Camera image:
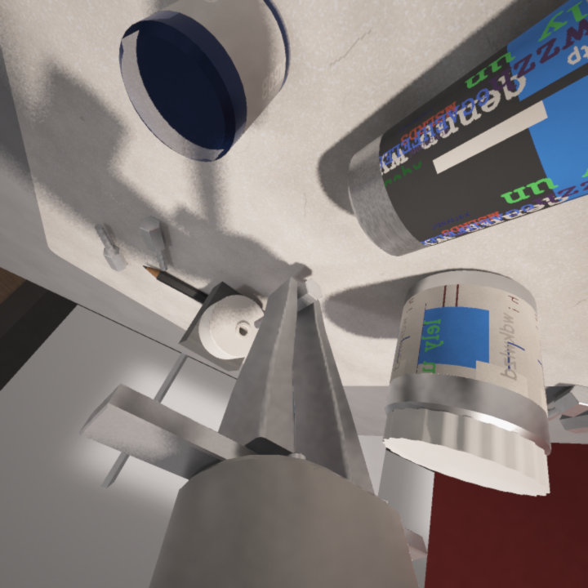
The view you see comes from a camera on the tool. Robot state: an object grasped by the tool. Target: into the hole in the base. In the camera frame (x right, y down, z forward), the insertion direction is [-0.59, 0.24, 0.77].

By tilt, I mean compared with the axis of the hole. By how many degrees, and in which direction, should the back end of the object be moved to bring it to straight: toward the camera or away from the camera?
10.4°, toward the camera
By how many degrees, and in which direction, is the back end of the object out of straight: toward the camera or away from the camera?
10.4°, away from the camera
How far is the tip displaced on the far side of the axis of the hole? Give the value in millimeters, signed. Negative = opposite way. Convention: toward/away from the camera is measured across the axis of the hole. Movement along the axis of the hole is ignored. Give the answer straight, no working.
1.1
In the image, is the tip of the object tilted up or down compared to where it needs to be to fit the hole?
down
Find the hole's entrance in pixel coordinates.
(243, 330)
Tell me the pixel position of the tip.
(257, 324)
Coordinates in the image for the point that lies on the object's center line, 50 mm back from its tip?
(306, 294)
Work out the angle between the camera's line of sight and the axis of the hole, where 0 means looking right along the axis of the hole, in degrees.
27.8°
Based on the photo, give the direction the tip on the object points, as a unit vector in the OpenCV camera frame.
[-0.65, 0.43, 0.62]
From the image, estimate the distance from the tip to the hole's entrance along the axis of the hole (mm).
19.3 mm
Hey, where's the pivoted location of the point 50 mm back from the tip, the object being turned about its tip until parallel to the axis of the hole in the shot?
(300, 310)
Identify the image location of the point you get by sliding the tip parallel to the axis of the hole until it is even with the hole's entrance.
(244, 328)
